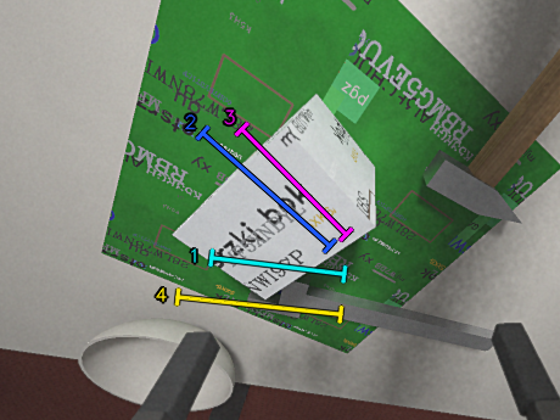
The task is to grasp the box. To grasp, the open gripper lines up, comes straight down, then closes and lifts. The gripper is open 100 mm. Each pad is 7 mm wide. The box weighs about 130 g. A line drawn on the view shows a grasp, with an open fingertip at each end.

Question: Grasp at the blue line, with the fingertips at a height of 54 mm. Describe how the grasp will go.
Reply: It's held firmly, and lifts cleanly.
